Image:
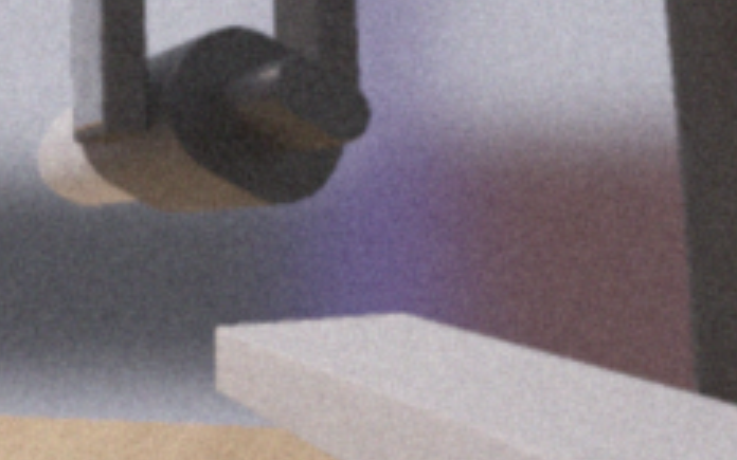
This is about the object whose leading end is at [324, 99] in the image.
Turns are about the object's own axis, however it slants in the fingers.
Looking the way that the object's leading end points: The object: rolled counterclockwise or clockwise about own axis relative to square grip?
counterclockwise
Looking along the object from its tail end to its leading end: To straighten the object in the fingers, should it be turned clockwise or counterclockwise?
clockwise
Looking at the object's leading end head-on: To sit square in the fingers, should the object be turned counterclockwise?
yes
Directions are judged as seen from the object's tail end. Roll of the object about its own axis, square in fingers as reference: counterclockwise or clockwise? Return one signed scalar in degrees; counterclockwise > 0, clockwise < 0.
28
